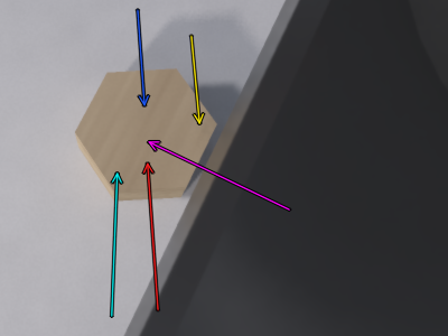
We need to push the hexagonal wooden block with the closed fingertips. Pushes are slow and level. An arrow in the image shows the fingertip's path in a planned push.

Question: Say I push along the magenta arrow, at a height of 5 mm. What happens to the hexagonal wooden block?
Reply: It slides along with almost no turn.

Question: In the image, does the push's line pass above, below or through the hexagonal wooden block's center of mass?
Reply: Through it

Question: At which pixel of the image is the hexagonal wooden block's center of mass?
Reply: (144, 136)

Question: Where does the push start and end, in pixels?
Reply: From (289, 209) to (149, 142)
